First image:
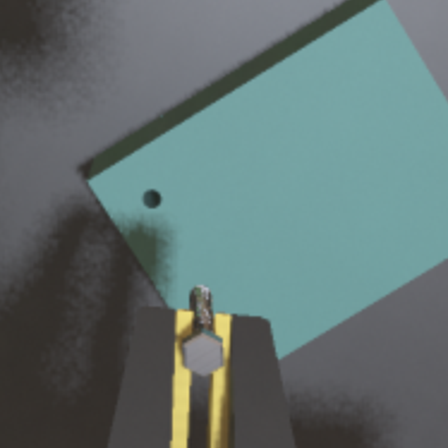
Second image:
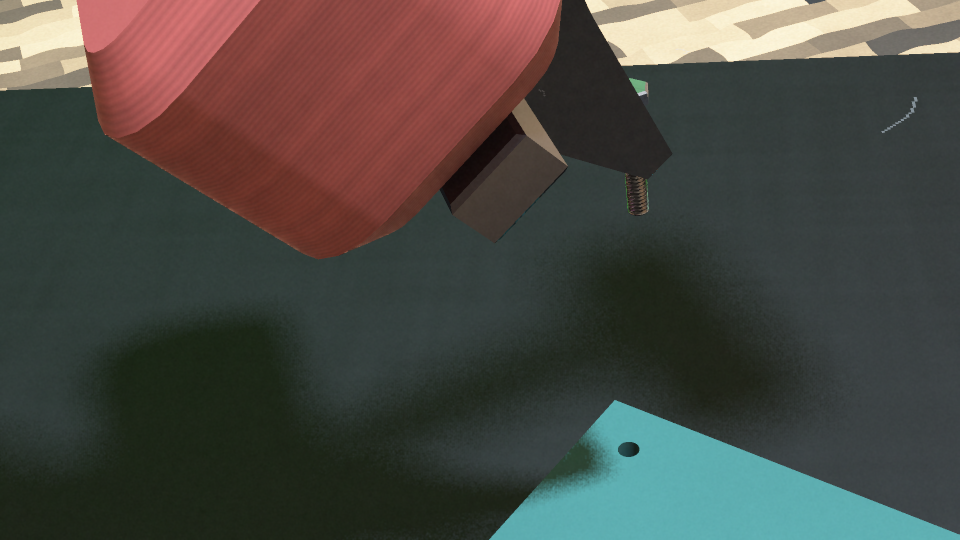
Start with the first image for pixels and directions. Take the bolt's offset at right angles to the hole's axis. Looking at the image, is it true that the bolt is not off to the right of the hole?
No
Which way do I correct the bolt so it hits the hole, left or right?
left
